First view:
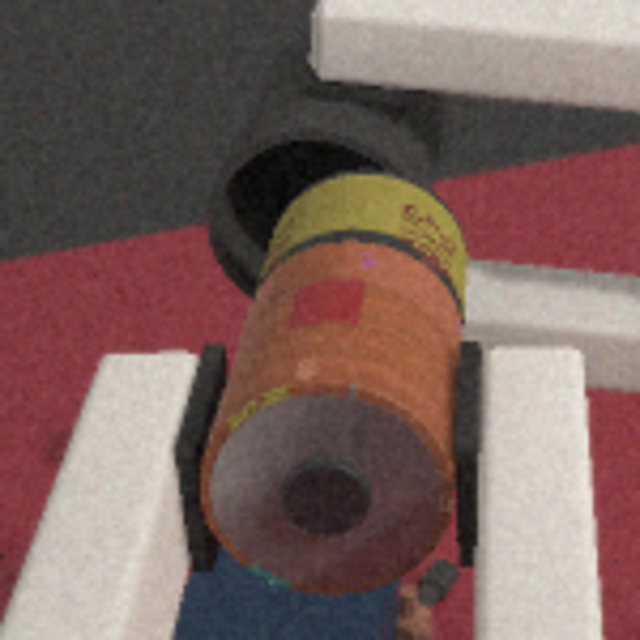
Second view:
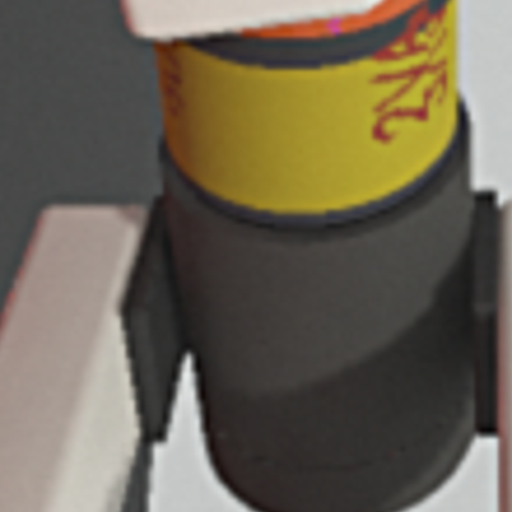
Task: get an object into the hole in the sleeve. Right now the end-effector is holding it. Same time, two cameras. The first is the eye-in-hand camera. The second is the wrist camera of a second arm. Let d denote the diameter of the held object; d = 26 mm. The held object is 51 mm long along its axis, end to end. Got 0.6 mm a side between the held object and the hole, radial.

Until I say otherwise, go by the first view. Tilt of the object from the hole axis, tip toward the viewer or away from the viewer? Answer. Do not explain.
away
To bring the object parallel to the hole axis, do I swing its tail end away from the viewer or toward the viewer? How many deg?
away, 2 deg
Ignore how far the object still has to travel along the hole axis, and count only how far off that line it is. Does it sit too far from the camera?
No.
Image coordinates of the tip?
(370, 256)
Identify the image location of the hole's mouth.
(315, 228)
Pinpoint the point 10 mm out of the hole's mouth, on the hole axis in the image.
(303, 265)
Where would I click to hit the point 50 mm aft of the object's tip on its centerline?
(327, 493)
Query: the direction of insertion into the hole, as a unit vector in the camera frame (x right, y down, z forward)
[0.02, -0.38, 0.93]
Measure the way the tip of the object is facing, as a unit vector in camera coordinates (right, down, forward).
[-0.01, -0.35, 0.94]
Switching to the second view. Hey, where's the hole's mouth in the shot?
(316, 133)
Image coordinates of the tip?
(313, 124)
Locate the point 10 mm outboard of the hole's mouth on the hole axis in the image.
(309, 50)
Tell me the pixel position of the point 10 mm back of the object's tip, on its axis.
(308, 37)
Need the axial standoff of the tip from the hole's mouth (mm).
8 mm
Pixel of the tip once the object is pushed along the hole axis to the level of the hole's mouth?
(319, 193)
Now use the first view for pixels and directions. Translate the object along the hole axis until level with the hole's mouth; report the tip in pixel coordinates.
(377, 226)
